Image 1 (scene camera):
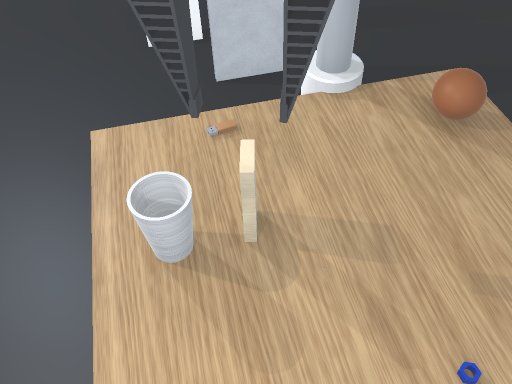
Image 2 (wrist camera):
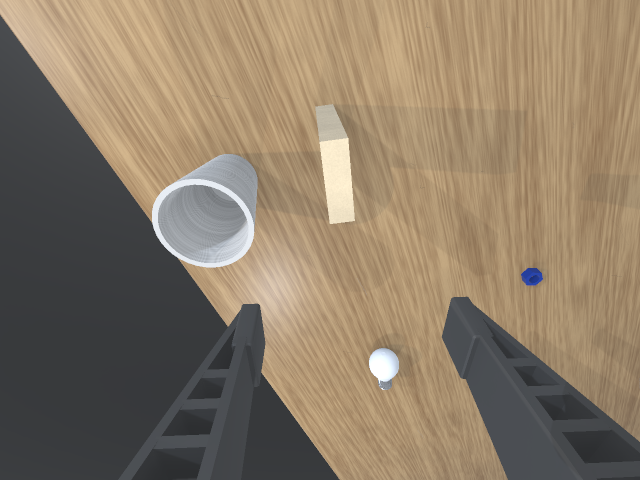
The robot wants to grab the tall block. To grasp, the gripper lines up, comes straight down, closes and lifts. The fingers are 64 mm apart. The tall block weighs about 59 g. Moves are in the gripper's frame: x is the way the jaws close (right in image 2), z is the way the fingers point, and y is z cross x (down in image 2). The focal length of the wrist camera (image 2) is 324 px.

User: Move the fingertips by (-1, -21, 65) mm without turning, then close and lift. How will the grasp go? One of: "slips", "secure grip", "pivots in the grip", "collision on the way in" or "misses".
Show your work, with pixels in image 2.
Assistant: Open fingertips: (272, 194) and (403, 191)
Their height above the table: 116 mm
Way in: clear.
Between the pads: nothing. They close 6 mm short of it.
Answer: misses

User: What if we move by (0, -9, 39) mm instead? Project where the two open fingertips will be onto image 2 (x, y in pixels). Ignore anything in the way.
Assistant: (271, 244) and (416, 239)

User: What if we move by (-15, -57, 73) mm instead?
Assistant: (235, 115) and (376, 112)

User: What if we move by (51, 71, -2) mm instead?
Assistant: (391, 436) and (529, 430)

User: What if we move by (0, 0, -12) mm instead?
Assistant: (258, 352) and (459, 345)

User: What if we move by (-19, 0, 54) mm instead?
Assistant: (238, 245) and (368, 241)

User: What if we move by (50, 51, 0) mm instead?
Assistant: (392, 406) and (539, 401)

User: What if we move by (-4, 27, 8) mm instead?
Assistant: (263, 358) and (417, 352)
